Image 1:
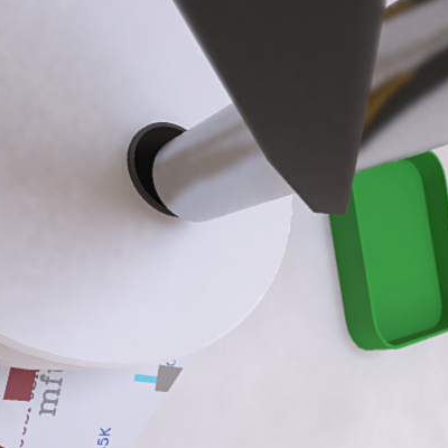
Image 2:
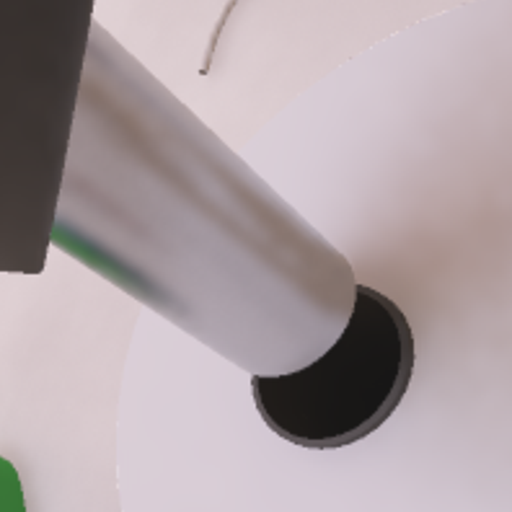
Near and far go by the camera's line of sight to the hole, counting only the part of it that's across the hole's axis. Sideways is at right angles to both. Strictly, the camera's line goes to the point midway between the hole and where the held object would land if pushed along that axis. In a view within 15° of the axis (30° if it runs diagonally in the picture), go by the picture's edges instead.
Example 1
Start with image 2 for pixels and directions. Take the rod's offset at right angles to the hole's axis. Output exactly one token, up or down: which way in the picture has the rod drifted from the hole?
up
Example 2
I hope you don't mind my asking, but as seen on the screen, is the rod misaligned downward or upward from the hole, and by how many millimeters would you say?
Upward, 5.0 mm
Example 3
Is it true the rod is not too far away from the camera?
No
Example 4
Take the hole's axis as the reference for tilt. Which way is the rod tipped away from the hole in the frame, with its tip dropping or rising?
dropping
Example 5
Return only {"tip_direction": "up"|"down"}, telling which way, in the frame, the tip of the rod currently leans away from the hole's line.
{"tip_direction": "down"}
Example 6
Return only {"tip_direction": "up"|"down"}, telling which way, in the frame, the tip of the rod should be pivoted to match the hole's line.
{"tip_direction": "up"}
